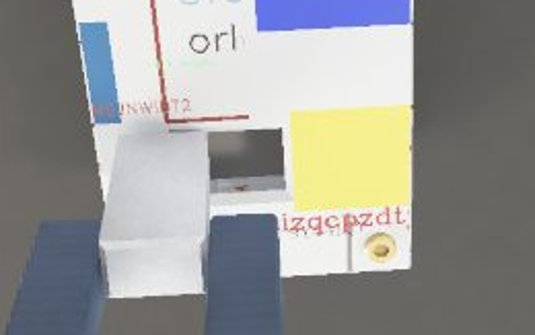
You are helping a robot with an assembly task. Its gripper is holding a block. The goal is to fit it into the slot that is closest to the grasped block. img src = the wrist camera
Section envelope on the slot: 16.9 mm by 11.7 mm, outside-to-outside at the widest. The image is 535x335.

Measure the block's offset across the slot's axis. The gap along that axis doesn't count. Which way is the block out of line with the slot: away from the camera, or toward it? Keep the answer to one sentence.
It is out of line toward the camera.
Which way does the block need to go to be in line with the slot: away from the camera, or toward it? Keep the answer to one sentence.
It needs to go away from the camera.
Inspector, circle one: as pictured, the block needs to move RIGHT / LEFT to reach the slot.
Right
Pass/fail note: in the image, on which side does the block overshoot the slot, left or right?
Left
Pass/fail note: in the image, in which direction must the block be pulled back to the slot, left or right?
Right
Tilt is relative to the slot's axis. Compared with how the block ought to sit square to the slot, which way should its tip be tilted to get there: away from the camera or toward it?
Toward it
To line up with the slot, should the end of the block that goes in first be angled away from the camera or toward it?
toward
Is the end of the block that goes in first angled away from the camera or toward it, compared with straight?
away
